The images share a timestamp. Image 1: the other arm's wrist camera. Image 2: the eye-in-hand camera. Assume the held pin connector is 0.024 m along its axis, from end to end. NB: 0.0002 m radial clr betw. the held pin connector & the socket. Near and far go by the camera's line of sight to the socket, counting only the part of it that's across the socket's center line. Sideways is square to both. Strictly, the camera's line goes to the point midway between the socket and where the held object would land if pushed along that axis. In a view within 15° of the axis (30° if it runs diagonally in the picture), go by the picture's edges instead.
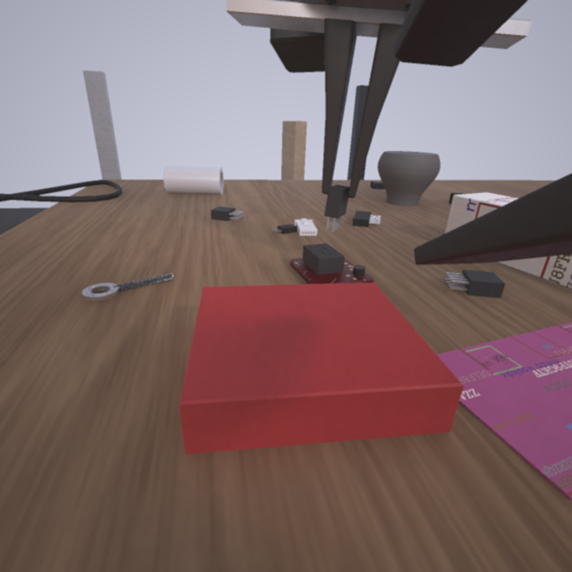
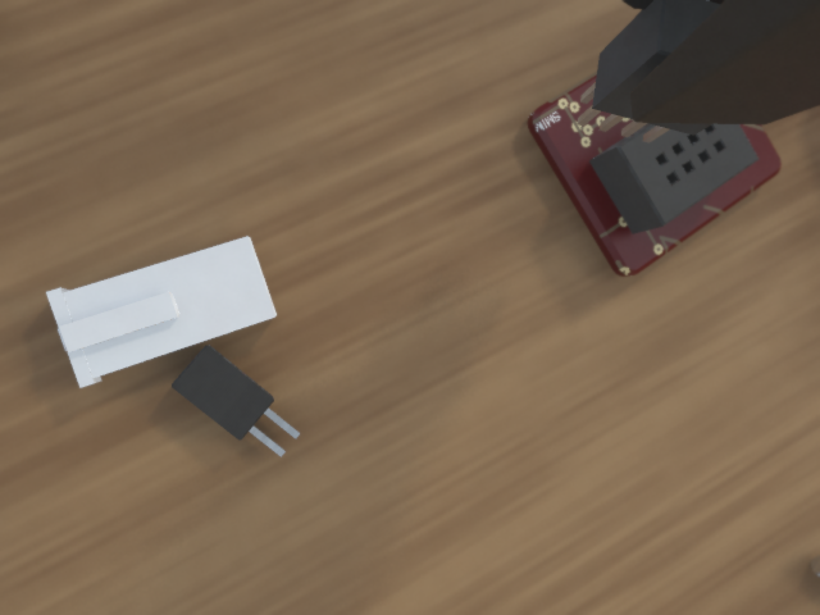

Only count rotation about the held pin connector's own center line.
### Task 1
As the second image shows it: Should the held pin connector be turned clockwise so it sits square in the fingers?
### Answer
No
